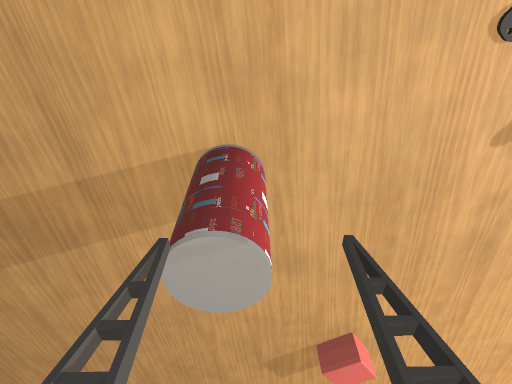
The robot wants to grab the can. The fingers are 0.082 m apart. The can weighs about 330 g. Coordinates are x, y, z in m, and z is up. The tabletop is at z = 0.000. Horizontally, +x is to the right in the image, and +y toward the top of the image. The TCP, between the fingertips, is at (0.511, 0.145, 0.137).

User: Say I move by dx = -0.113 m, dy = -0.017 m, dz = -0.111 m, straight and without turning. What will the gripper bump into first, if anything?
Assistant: The can
